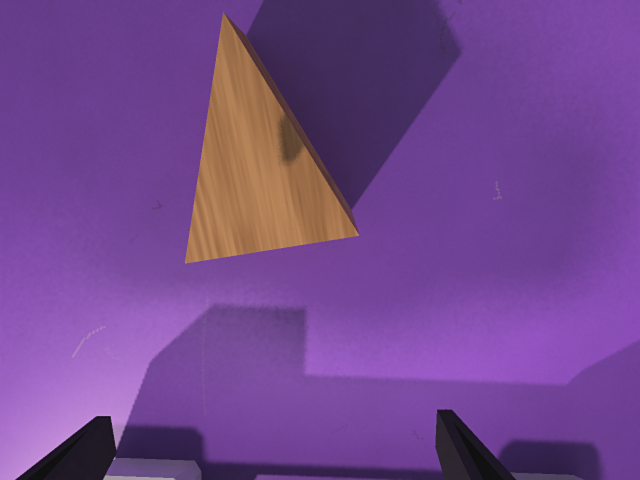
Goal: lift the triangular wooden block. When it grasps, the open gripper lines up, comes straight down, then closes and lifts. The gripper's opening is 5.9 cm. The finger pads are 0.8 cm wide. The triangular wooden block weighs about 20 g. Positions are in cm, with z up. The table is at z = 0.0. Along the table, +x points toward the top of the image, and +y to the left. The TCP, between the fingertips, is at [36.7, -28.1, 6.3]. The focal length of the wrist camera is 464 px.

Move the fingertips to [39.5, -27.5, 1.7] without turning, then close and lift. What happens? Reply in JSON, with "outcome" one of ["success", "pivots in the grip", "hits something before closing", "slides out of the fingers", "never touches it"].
{"outcome": "success"}

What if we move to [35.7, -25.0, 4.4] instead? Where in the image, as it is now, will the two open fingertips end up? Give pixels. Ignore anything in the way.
[18, 416] and [274, 411]
